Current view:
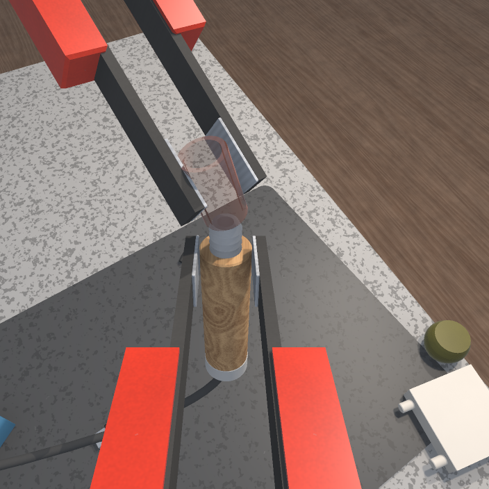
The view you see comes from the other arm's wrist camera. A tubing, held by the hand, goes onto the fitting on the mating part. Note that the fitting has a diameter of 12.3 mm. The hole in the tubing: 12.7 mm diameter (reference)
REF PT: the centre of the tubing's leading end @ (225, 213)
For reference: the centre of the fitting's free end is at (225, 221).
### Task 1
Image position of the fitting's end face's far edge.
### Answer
(225, 213)

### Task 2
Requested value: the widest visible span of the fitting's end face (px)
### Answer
27

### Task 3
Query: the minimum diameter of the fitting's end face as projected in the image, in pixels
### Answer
17

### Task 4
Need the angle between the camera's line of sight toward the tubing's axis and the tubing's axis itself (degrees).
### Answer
44

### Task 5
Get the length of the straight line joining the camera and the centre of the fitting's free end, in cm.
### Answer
16.1 cm

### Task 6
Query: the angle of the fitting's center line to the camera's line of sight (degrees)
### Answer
51

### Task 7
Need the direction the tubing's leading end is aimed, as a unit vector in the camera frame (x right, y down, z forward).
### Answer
[0.25, 0.60, 0.76]

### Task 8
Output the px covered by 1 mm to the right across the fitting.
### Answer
2.8

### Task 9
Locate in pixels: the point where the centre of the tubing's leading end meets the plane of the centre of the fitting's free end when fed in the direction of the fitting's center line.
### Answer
(225, 221)

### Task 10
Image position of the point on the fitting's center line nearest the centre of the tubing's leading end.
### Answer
(225, 213)

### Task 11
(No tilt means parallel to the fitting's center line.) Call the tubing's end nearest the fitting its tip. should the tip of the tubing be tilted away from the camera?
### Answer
no

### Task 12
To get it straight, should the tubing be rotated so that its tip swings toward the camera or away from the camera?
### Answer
Toward the camera

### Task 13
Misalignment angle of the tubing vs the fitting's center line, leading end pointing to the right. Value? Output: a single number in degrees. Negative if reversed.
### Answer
14

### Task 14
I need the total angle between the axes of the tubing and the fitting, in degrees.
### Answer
18
